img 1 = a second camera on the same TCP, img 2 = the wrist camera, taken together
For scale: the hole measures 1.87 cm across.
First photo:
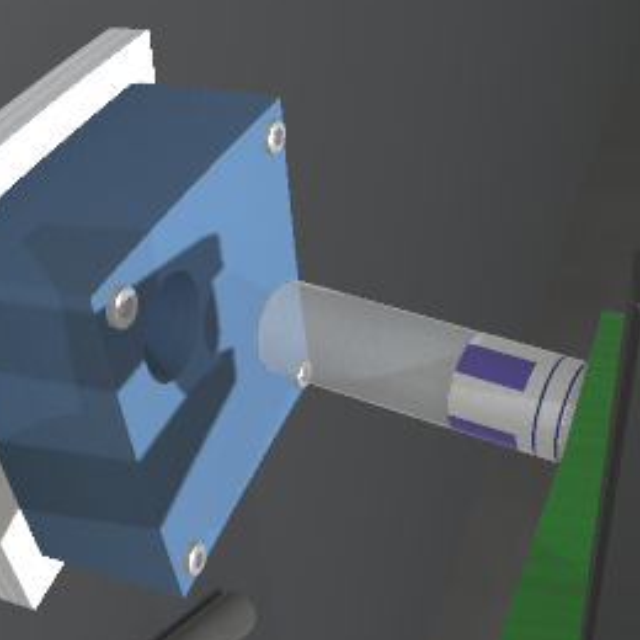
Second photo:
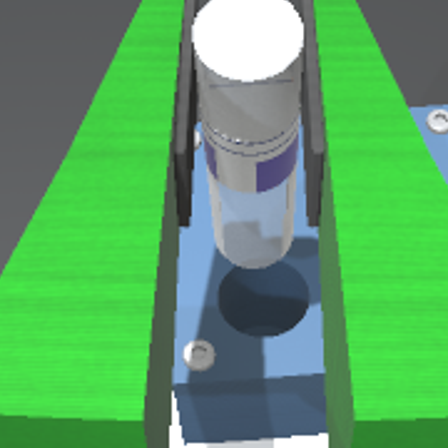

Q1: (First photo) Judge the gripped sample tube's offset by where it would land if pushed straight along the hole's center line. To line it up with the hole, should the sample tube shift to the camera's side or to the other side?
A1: the camera's side

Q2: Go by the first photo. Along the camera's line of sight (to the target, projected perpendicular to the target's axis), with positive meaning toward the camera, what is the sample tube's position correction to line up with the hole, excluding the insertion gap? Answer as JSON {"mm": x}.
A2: {"mm": 2}

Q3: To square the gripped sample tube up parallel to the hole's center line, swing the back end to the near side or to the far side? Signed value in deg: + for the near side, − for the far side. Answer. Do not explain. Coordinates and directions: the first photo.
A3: -7.6

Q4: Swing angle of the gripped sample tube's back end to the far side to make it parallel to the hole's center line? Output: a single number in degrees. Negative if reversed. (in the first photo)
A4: 7.6

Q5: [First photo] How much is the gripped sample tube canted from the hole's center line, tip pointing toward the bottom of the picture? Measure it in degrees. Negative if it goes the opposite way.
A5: -5.6

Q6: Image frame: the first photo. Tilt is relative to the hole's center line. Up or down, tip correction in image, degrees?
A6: Down 5.6°

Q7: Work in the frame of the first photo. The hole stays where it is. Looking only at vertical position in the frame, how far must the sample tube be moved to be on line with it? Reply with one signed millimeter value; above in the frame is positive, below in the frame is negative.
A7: -4 mm
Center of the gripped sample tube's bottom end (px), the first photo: (278, 323)
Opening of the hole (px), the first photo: (173, 327)
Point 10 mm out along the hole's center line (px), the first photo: (225, 337)
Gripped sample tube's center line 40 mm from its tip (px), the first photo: (505, 392)
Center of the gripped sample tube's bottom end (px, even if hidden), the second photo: (253, 234)
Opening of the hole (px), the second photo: (263, 296)
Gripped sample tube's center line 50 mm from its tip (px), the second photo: (250, 102)
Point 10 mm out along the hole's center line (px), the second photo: (263, 272)
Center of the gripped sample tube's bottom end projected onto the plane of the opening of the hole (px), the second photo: (254, 280)
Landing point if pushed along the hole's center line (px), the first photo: (182, 305)

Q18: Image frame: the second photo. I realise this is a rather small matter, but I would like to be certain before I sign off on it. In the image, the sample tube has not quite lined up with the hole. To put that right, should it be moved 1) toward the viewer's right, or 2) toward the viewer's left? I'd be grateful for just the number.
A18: 1

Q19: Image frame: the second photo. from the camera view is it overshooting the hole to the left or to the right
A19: to the left
